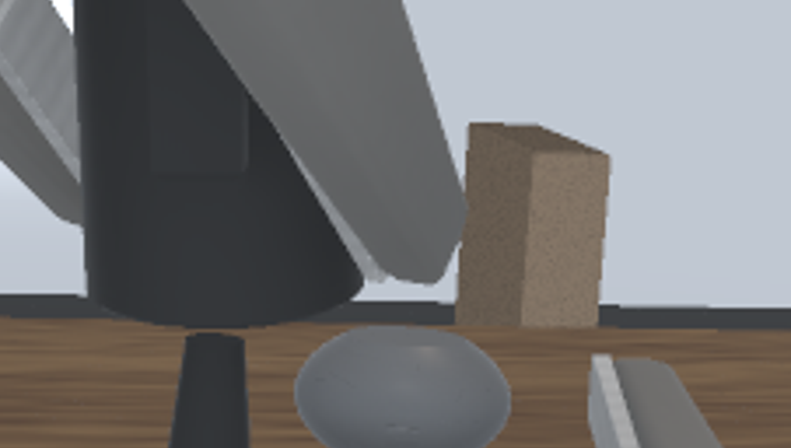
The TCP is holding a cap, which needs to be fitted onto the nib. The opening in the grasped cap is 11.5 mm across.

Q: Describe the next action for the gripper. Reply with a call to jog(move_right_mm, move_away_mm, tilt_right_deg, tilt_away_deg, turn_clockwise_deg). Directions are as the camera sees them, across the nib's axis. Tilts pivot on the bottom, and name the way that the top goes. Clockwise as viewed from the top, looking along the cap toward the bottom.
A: jog(-0.4, 2.0, 4, 7, 0)
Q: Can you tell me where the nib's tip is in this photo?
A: (215, 338)
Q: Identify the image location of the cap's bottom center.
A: (225, 287)
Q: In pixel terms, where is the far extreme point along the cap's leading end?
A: (226, 249)
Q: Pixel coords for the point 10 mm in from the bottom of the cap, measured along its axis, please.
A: (220, 101)
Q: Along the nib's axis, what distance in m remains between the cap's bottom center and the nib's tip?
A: 0.003 m
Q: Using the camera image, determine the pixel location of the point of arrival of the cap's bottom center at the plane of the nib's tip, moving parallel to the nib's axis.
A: (222, 347)
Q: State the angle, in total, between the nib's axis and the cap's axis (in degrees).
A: 7.8°
